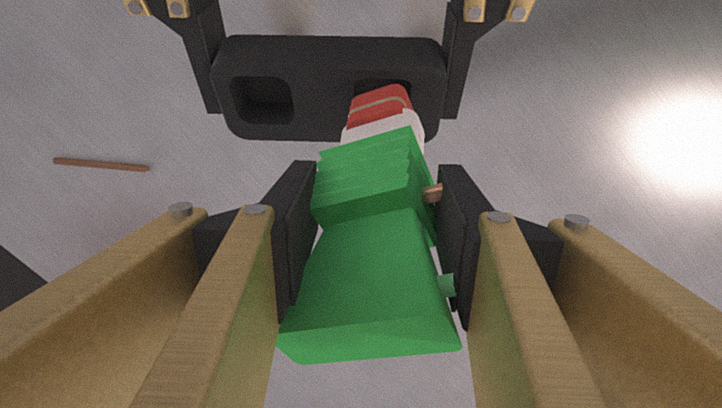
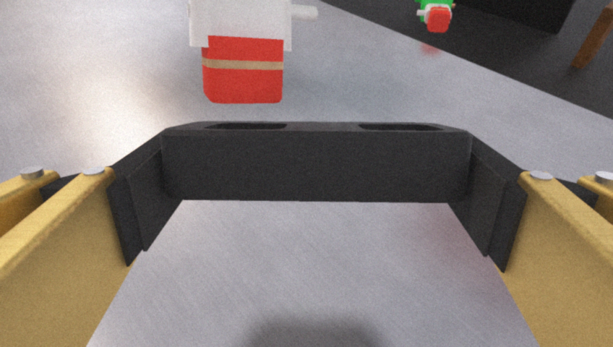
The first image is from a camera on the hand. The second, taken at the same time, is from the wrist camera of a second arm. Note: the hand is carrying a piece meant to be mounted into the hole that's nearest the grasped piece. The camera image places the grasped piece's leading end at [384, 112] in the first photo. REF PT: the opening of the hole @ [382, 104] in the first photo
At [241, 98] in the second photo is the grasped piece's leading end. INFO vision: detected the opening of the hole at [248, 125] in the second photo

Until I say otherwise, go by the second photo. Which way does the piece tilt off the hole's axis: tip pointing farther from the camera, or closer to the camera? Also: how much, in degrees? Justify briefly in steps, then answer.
If it were straight, the piece would be seen about 90° from end-on
It's seen about 82° from end-on
Its tail end leans 90 - 82 = 8° closer to the camera, so its tip points farther from the camera
So: Farther, 8°

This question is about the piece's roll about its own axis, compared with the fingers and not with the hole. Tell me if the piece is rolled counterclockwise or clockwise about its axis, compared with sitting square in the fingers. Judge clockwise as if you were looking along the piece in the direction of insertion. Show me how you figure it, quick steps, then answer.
Across its tip, its midline runs from [208, 98] to [273, 98]
Square in the fingers, that would run from [209, 96] to [274, 99]
So it's rolled about 23° counterclockwise
So: Counterclockwise

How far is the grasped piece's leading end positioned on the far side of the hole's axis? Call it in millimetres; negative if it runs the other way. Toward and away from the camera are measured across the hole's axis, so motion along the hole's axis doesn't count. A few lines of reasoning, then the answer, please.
The second photo: tip at [241, 98], hole at [248, 125]
The first photo: tip at [384, 112], hole at [382, 104]
Let g be the gap along the axis, d the offset away from the second photo's camera, and s the offset to the right in the second photo
s ≈ -1.7 mm
In the second photo it looks 8.5 mm out along the axis: 1.0 g + 0.08 d = 8.5
In the first photo it looks 2.9 mm out along the axis: 0.64 g + 0.75 d + 0.14 s = 2.9
Solving: g = 8.8 mm, d = -3.3 mm
So: -3.3

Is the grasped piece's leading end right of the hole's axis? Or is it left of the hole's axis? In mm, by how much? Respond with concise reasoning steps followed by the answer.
Tip at [241, 98], hole at [248, 125]
Gap along the axis ≈ 8.8 mm
Pushed straight in, it lands at [242, 126]
Its miss has a component of 5.6 px left
Scale that way ≈ 3.19 px/mm
Offset = 5.6 / 3.19 = 1.8 mm
So: Left, 1.8 mm

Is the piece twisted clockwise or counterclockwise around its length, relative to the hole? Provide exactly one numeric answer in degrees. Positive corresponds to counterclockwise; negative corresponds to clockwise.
23

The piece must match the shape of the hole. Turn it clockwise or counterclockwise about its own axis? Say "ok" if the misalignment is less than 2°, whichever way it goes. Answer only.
Clockwise

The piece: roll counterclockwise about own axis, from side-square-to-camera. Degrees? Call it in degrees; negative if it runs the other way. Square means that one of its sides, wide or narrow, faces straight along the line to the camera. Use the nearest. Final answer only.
12

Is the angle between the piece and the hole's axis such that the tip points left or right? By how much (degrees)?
Left, 1°

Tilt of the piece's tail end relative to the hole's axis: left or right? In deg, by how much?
Right, 1°

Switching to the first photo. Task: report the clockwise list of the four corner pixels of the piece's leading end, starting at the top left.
[349, 98], [401, 81], [418, 125], [370, 139]

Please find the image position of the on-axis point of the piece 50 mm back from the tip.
[375, 206]

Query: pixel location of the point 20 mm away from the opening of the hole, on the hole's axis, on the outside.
[381, 139]

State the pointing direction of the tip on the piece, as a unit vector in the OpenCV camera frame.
[0.10, -0.71, 0.69]

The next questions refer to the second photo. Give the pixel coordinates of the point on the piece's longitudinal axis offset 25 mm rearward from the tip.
[240, 8]

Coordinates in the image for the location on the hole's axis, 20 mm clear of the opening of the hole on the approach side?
[246, 61]

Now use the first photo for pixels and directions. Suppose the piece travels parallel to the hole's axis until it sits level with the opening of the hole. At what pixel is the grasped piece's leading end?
[385, 97]
